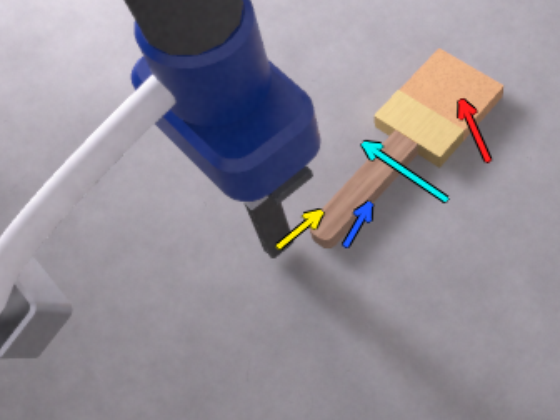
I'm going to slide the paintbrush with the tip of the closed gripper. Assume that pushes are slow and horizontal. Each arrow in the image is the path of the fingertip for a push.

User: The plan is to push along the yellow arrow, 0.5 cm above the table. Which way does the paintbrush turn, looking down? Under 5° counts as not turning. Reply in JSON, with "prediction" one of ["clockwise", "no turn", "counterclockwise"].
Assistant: {"prediction": "no turn"}
